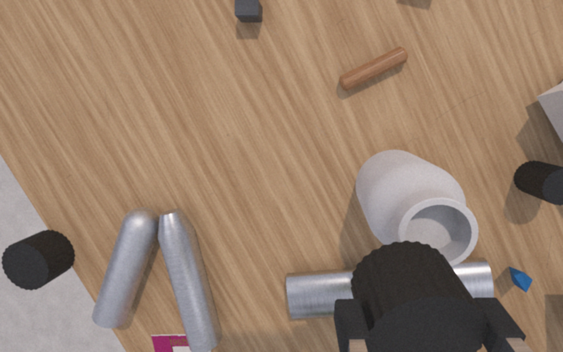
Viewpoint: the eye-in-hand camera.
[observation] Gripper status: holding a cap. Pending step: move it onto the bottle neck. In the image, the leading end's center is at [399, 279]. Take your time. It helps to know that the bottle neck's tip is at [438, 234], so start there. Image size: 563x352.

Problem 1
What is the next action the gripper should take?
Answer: Swing the cap's back end 6.8° to the left and 14.1° toward the top of the picture, pivoting on its leading end. Shift the cap 18.3 mm to the right and 16.2 mm toward the top of the picture. Then slide it straight on.
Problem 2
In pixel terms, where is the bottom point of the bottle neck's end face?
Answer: [434, 268]
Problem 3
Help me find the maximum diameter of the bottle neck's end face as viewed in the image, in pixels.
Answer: 78
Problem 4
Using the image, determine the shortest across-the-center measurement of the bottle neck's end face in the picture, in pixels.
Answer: 69
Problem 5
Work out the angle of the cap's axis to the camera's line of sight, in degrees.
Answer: 47.3
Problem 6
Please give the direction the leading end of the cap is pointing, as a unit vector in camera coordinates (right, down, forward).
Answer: [0.00, -0.44, 0.90]
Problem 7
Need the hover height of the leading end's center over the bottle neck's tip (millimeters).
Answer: 12.4
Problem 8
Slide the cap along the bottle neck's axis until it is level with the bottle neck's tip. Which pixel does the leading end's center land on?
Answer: [392, 265]
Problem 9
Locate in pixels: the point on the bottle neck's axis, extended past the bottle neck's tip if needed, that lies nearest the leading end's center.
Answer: [448, 246]
